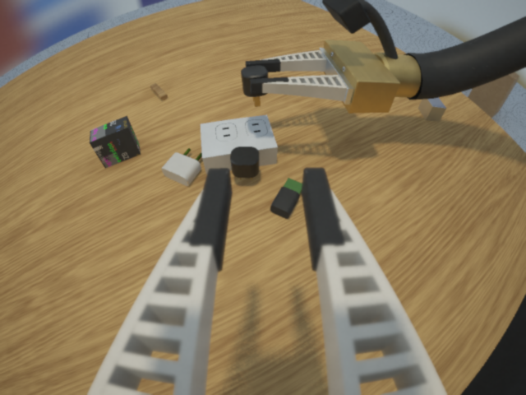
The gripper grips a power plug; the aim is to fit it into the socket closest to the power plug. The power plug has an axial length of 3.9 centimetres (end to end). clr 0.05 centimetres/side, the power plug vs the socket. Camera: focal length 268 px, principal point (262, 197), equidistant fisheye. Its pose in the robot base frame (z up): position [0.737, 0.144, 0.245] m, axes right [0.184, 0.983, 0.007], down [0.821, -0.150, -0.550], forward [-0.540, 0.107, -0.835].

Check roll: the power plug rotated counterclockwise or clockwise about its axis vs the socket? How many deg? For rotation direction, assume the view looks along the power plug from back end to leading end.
Can't tell exactly from this view: somewhere between 9° clockwise and 22° counterclockwise. I'd look again from closer, or from another side.
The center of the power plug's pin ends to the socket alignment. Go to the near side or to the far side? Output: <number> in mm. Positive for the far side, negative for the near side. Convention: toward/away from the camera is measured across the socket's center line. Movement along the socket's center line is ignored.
5.0
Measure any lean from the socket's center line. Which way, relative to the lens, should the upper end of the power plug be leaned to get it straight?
Toward the lens
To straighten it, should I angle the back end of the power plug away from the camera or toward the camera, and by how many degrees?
Toward the camera, 8 degrees
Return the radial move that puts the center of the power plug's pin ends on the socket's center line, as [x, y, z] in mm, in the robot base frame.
[-5.1, -0.3, 0.0]
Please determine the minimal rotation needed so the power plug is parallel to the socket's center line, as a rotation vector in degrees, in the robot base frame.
[-2, 8, 0]
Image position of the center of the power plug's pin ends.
(256, 103)
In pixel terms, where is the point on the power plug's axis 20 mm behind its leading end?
(255, 87)
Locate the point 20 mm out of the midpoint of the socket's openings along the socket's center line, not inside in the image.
(256, 114)
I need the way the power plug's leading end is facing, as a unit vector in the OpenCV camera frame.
[0.06, 0.66, 0.75]
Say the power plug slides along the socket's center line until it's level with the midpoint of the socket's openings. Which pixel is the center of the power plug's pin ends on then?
(257, 130)
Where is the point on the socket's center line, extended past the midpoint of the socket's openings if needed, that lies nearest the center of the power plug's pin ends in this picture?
(255, 101)
